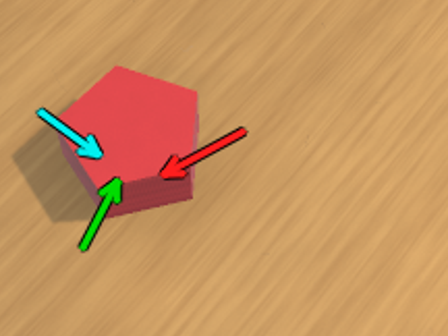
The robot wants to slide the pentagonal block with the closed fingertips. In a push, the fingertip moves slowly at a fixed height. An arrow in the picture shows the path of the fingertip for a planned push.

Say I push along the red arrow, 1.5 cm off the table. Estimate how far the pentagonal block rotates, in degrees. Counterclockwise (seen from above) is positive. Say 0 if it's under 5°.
-36
